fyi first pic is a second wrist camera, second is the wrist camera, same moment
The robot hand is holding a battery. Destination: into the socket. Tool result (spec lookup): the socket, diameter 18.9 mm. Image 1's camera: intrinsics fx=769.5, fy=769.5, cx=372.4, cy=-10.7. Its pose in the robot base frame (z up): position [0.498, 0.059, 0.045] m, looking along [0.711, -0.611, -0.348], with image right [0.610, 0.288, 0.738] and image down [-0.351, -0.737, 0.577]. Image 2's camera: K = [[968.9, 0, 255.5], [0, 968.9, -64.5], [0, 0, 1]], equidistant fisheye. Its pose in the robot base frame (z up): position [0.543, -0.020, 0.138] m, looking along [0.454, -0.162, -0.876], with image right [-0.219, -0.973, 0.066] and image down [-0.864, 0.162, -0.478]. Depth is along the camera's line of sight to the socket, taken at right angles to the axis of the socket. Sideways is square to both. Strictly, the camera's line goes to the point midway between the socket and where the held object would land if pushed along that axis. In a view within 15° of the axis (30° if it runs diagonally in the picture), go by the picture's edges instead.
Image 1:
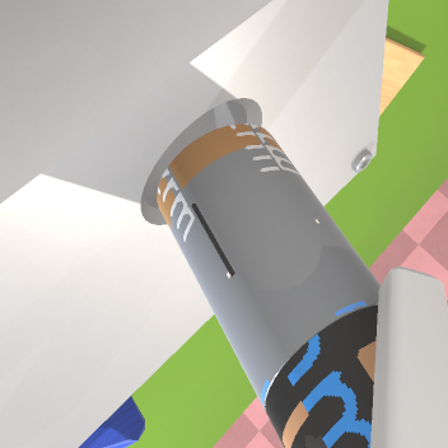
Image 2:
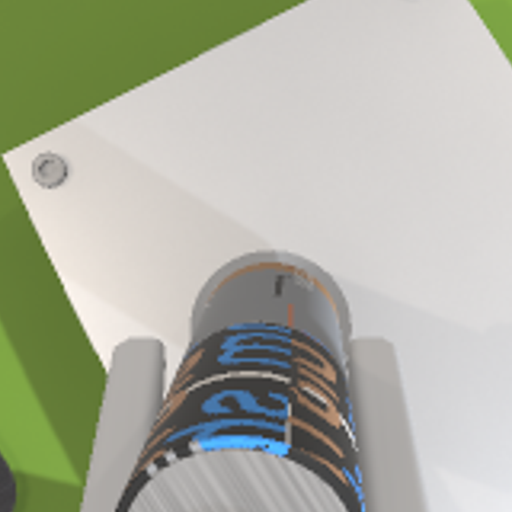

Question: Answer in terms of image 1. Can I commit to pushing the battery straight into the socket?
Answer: Not yet. Tilt the battery's tail end 11° up in the image and 14° away from the camera, pivoting on its tip. Then push it straight in.
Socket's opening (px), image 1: [205, 161]
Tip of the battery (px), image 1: [218, 173]
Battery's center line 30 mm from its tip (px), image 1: [325, 345]
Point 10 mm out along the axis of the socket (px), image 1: [252, 206]
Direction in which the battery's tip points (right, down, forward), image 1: [-0.55, -0.51, 0.66]
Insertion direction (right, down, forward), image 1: [-0.75, -0.52, 0.42]
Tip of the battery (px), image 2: [270, 326]
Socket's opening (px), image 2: [270, 328]
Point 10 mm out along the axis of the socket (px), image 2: [270, 324]
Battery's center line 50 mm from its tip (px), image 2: [250, 471]
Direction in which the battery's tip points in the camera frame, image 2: [0.05, 0.14, 0.99]
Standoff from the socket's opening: 2.7 mm
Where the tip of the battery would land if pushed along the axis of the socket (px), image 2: [270, 327]
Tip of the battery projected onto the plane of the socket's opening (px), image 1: [205, 161]
